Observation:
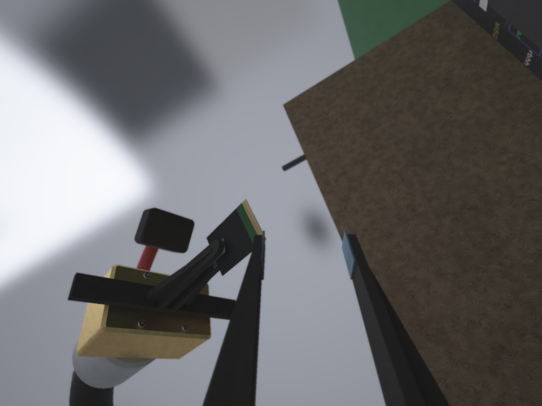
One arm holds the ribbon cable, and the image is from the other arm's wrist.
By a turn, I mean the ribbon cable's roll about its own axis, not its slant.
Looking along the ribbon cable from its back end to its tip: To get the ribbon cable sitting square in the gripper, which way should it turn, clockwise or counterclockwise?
Counterclockwise
